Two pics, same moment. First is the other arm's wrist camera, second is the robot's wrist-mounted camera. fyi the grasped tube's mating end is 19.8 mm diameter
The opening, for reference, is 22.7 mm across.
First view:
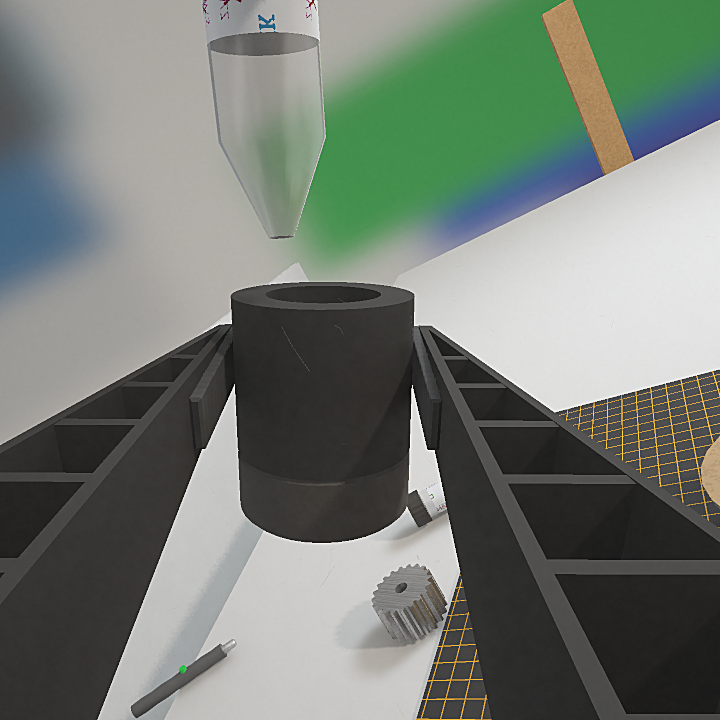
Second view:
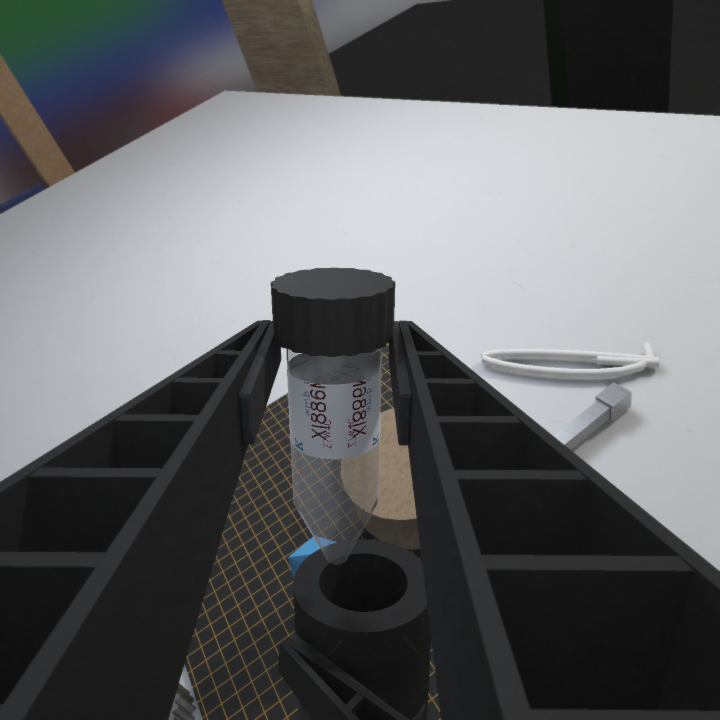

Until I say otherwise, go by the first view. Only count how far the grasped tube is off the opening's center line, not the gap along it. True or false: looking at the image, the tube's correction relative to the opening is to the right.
True
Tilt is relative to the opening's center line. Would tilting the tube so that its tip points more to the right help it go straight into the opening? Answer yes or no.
no
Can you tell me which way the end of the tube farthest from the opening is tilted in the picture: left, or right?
Left
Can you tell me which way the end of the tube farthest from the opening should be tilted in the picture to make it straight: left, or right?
Right
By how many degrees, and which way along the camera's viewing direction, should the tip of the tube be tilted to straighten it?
2.4° toward the camera
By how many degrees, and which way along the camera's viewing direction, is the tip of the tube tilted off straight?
2.4° away from the camera
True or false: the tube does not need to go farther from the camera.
True
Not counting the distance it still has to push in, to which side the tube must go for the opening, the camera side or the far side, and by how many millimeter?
To the camera side, 2.5 mm.
